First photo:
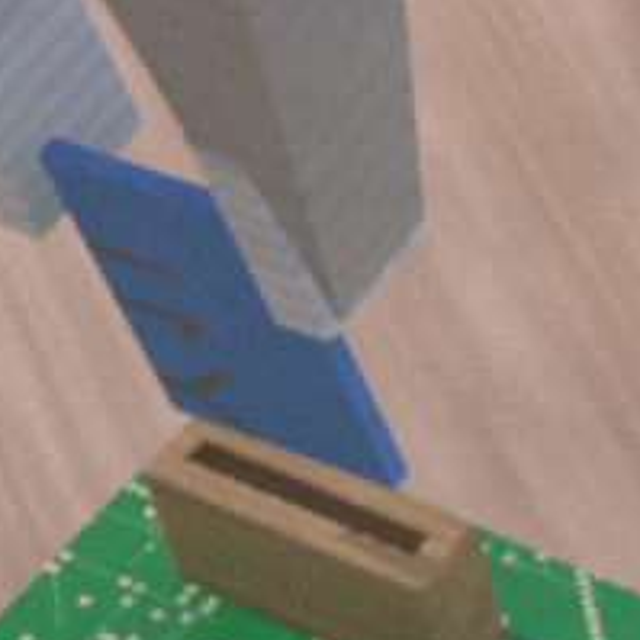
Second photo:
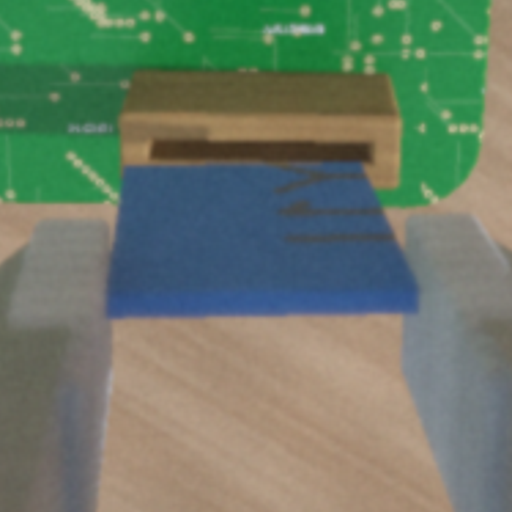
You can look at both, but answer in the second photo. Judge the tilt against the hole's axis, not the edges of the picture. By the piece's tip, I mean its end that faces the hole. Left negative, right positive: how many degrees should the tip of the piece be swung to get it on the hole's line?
4°
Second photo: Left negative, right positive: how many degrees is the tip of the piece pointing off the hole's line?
-4°
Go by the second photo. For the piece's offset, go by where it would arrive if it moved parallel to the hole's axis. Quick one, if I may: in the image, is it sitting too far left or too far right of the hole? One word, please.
left
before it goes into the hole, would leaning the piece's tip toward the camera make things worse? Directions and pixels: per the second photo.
no
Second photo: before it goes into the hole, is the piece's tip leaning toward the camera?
no
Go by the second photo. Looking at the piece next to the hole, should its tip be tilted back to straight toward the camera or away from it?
Its tip should be tilted back toward the camera.
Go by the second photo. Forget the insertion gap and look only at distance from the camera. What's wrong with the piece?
Too close to the camera.
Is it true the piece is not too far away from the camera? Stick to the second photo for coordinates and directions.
Yes
